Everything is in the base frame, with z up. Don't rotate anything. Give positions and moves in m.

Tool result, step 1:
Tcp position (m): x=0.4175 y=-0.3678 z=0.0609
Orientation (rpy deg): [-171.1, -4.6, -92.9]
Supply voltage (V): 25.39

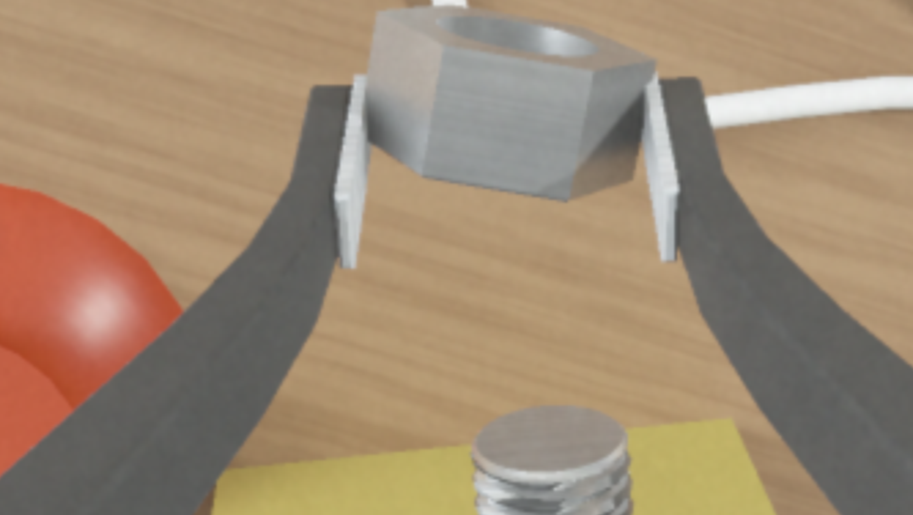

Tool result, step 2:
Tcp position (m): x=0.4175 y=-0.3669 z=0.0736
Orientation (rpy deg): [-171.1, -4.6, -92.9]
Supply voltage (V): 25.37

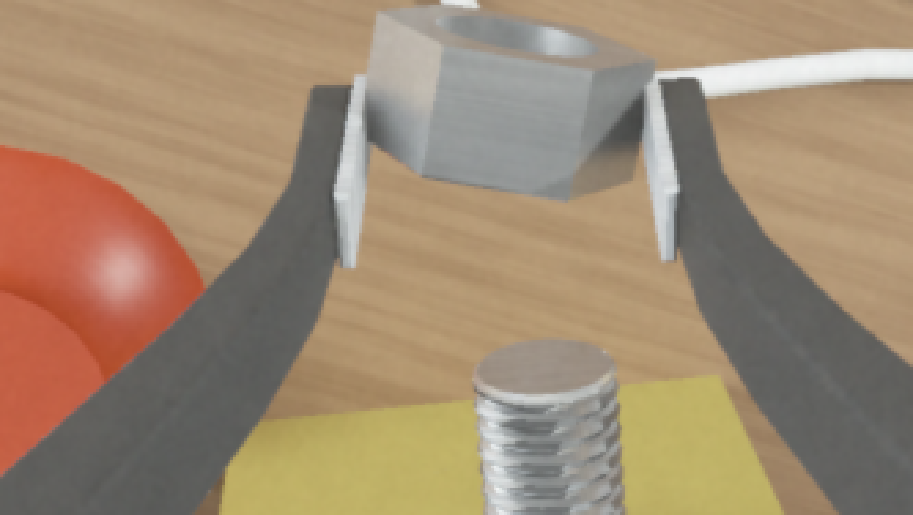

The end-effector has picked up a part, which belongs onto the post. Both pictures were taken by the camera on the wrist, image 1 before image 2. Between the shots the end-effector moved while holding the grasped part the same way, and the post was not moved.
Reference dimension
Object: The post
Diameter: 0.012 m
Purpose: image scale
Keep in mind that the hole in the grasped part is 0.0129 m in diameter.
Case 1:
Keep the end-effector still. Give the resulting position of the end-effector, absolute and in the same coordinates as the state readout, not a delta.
x=0.4175 y=-0.3669 z=0.0736
